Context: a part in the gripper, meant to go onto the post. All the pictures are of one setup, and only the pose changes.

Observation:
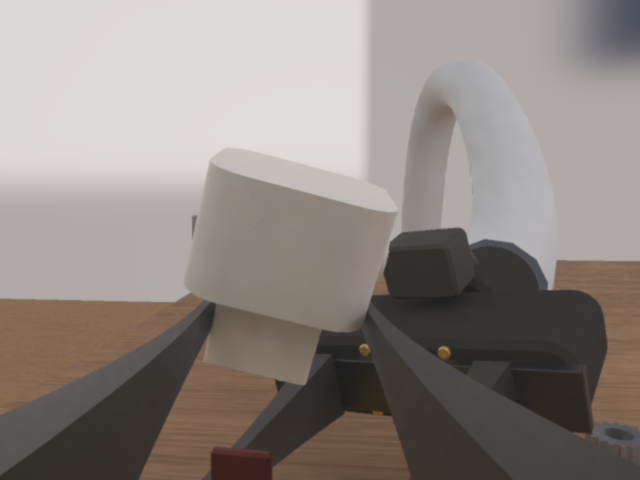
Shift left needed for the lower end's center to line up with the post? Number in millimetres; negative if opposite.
5

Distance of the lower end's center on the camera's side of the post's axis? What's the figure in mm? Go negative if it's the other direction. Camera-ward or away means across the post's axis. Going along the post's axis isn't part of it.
-2

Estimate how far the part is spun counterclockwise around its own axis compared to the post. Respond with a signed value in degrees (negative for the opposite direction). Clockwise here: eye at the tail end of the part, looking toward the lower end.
13

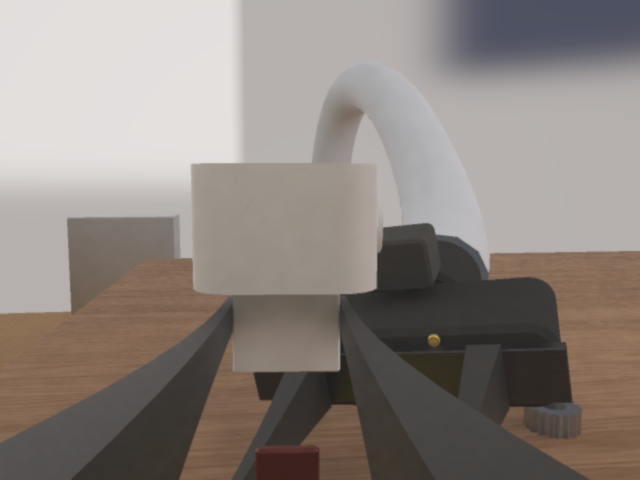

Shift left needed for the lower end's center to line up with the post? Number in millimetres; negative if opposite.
0

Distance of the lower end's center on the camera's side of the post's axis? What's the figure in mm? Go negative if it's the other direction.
0

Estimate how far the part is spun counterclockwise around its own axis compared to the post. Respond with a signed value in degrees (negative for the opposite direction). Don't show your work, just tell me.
0

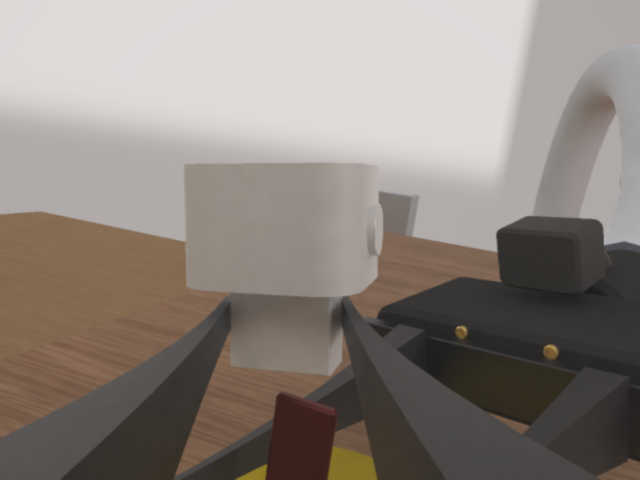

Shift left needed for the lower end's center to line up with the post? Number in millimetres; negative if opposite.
-7

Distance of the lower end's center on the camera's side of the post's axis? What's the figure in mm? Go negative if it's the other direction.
-6

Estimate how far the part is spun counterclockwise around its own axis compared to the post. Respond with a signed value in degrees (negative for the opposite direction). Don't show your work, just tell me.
9

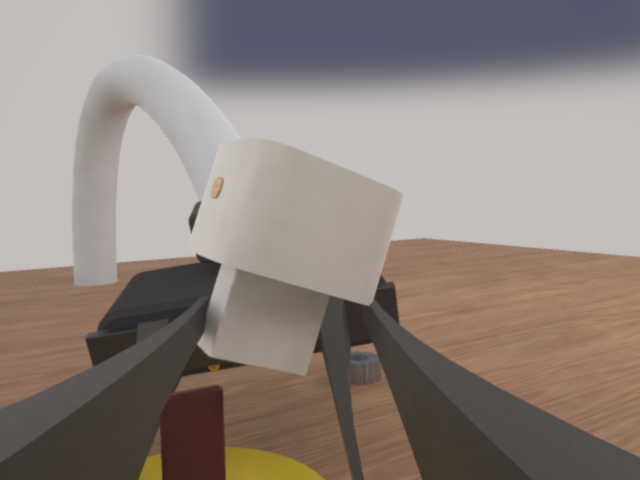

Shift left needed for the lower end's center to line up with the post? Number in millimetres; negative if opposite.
16

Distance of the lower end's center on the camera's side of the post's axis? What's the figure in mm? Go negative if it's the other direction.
6

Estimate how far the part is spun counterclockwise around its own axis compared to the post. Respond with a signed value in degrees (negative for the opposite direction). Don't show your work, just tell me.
-1

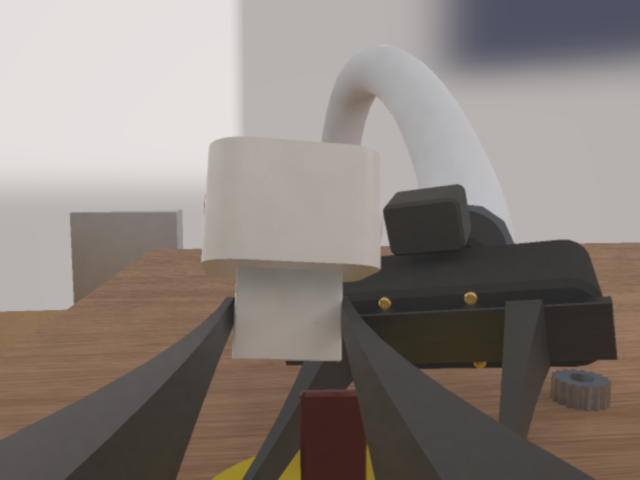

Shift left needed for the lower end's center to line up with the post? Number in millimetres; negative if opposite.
-13

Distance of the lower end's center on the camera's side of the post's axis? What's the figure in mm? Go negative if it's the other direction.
-2

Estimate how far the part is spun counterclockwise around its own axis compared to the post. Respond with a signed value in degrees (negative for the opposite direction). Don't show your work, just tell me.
7

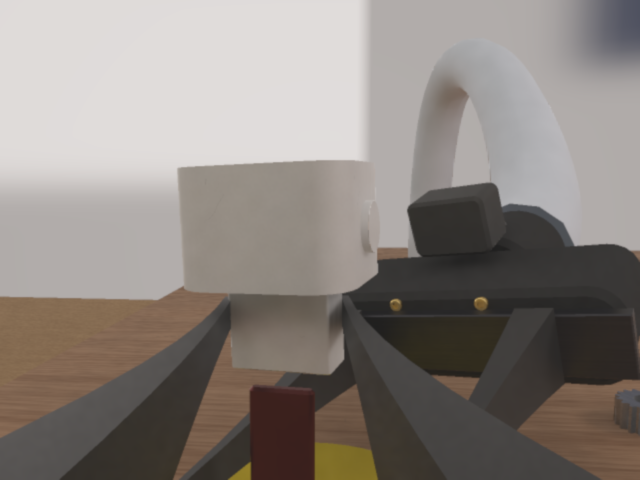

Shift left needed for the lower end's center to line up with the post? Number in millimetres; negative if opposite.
2

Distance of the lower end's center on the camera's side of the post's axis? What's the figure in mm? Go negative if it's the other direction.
-5

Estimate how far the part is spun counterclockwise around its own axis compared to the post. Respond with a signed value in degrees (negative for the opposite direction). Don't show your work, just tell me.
-7

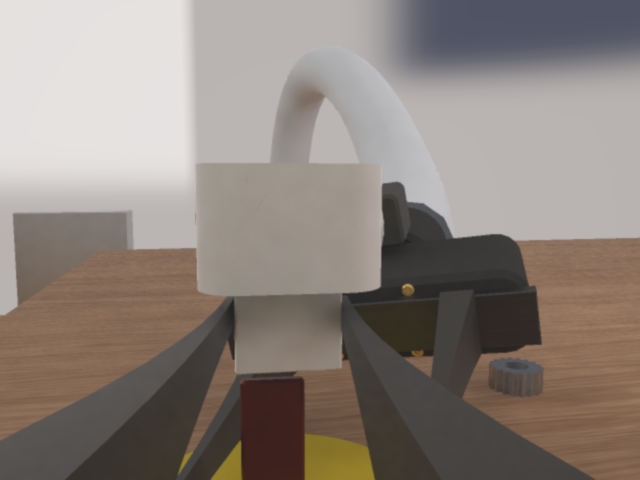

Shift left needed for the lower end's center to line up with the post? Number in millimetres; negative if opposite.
4

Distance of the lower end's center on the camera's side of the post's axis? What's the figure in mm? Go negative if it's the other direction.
1

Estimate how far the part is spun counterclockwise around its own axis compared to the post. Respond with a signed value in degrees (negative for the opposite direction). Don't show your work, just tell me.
2

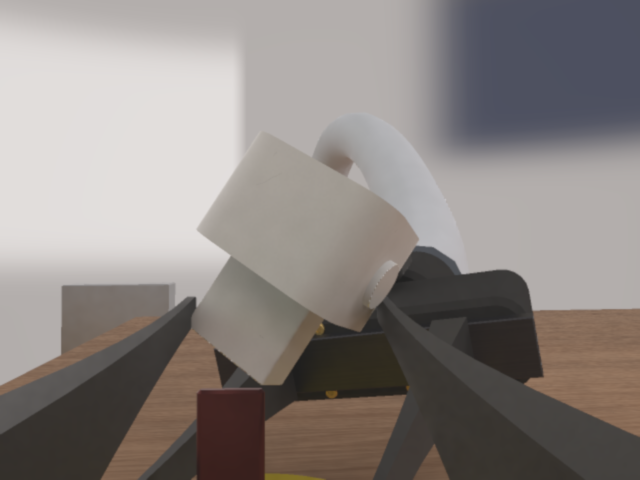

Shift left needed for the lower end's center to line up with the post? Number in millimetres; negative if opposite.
1

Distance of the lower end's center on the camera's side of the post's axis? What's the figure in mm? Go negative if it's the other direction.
-4

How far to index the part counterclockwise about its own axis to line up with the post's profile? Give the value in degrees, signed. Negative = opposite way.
24
